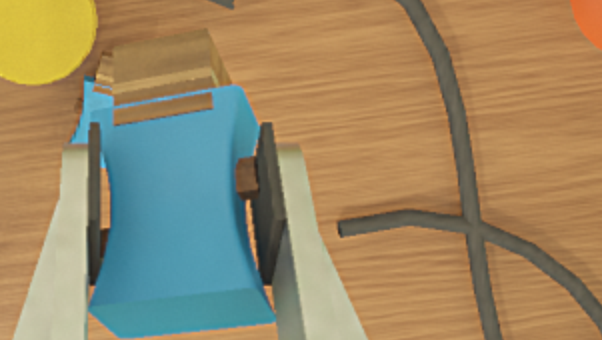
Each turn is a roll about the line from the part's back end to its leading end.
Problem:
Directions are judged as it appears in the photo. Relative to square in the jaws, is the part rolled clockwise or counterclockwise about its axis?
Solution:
Counterclockwise
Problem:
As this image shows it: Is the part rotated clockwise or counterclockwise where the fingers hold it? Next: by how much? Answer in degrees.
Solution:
20° counterclockwise
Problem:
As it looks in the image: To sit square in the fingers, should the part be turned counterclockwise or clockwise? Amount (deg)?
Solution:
20° clockwise
